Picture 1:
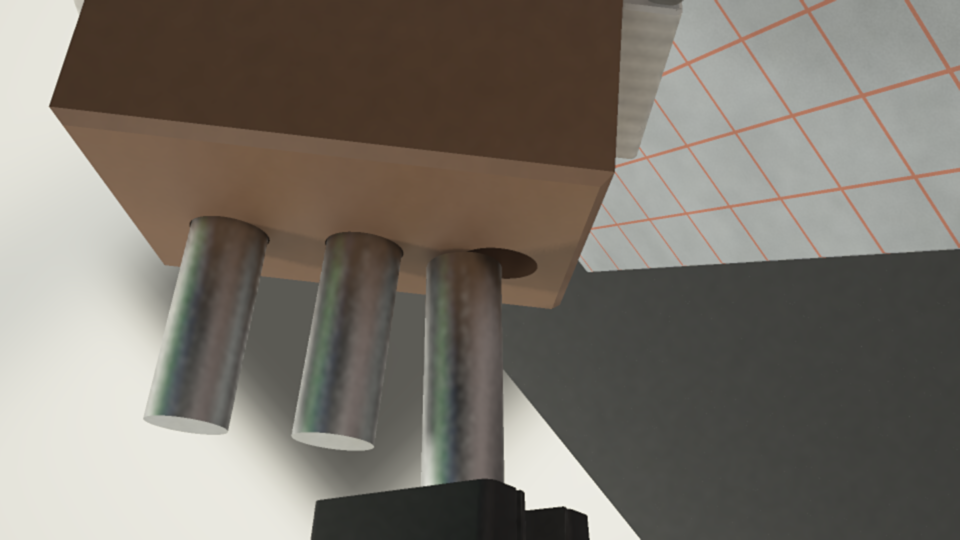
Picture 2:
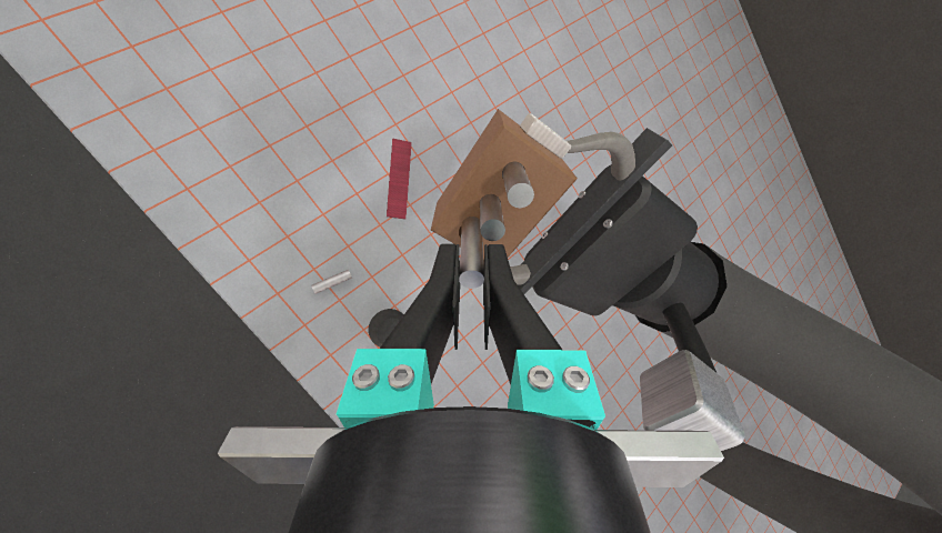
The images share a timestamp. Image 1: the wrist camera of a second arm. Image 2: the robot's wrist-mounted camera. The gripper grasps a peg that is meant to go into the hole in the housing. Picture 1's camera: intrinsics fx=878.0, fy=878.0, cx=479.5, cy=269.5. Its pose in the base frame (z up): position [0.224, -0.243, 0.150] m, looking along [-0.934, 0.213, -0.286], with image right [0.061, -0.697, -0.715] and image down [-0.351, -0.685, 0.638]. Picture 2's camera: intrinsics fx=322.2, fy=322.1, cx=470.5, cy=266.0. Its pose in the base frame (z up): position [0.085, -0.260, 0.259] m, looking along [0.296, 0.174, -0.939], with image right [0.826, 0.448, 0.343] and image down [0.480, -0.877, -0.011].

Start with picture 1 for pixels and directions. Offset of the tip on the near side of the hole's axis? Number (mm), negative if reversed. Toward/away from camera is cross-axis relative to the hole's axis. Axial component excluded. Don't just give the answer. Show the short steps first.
Picture 1: tip at (464, 268), hole at (498, 263)
Picture 2: tip at (472, 225), hole at (469, 232)
Let g be the gap along the axis, d the offset away from picture 1's camera, and s the offset to the right in picture 1
s ≈ -4.2 mm
In picture 1 it looks 1.0 mm out along the axis: 0.92 g + 0.39 d + 0.01 s = 1.0
In picture 2 it looks 1.3 mm across the axis (right is positive): -0.85 d - 0.52 s = 1.3
Solving: g = 0.7 mm, d = 1.0 mm
=> -1.0
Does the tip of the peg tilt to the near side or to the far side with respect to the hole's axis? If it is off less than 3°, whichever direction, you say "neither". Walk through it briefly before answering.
Tip at (464, 268)
20 mm back along its center line: (463, 423)
If it were straight, that would be at (446, 425)
The difference has a component of 2.3 px to the near side
At about 1.82 px/mm, that's 2.3 / 1.82 = 1.3 mm
Its tail end leans asin(1.3 / 20) = 4° that way, so its tip points to the far side
=> Far side
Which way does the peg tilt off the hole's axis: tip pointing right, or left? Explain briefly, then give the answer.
Tip at (464, 268)
20 mm back along its center line: (463, 423)
If it were straight, that would be at (446, 425)
The difference has a component of 17.0 px right
At about 8.57 px/mm, that's 17.0 / 8.57 = 2.0 mm
Its tail end leans asin(2.0 / 20) = 6° that way, so its tip points left
=> Left
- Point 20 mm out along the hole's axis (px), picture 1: (482, 421)
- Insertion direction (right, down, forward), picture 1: [0.10, -0.92, 0.38]
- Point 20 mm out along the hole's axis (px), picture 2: (468, 255)
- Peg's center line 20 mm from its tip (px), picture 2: (471, 252)
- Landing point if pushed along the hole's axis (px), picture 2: (472, 224)
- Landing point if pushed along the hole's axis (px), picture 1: (464, 263)
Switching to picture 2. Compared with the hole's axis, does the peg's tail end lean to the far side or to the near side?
Far side
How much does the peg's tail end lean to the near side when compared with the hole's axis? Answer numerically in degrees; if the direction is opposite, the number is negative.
-7
